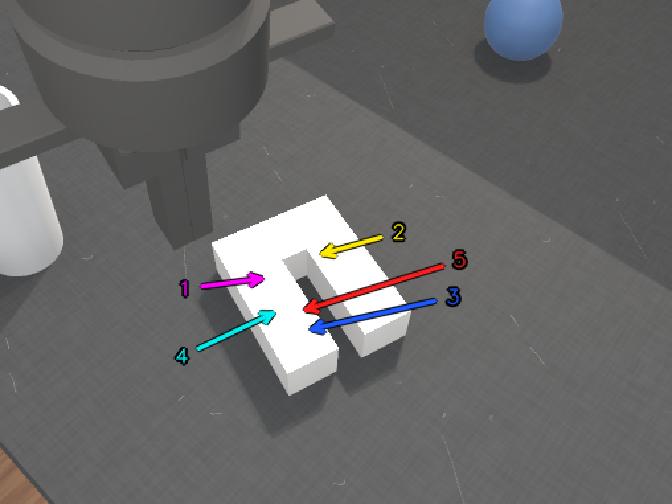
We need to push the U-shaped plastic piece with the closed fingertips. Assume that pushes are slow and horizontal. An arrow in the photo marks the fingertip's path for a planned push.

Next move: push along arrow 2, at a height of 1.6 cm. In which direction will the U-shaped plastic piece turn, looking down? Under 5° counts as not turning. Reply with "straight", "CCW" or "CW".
CCW
